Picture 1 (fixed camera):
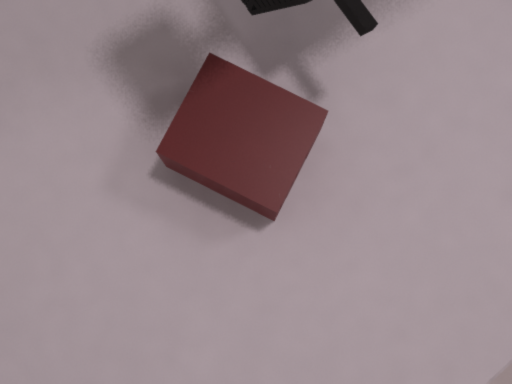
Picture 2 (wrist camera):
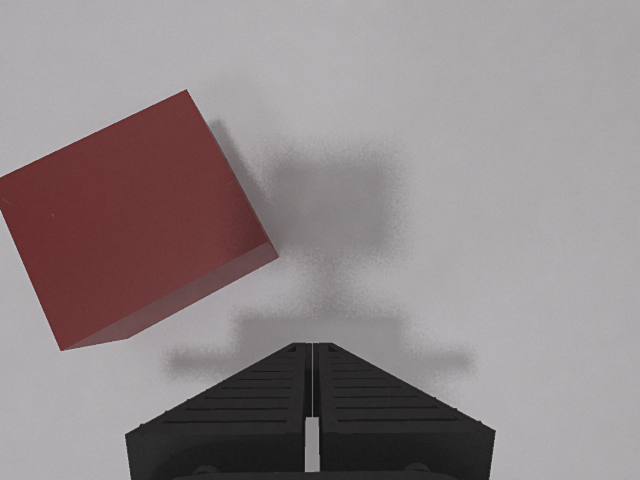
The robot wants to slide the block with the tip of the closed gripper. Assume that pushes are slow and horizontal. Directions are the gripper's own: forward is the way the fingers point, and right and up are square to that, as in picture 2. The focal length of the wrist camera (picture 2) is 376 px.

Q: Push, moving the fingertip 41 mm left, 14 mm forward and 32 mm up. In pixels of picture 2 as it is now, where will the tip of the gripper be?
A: [187, 255]

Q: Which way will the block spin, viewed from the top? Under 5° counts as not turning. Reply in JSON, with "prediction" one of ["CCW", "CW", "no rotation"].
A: {"prediction": "no rotation"}

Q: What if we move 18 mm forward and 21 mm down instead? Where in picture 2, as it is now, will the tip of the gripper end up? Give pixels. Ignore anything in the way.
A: [312, 388]

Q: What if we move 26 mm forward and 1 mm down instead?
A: [312, 329]

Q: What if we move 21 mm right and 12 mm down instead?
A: [377, 398]

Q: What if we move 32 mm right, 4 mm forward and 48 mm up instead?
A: [420, 211]
